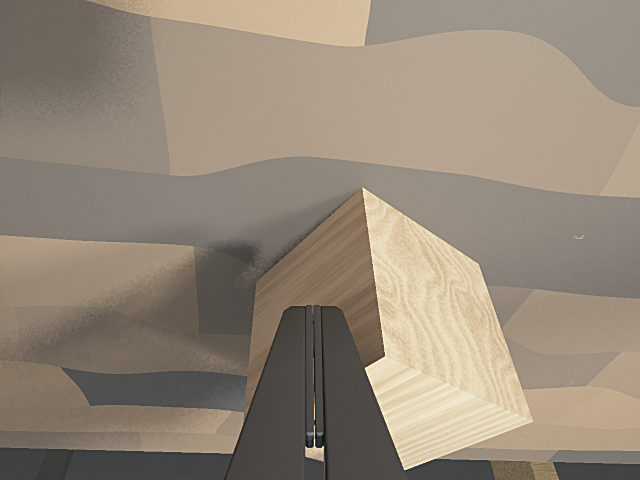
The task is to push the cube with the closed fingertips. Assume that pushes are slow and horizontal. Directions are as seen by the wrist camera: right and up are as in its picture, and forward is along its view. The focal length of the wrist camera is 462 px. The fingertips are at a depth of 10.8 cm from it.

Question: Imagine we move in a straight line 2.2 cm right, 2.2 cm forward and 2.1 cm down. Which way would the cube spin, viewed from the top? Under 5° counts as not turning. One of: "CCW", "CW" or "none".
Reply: CW
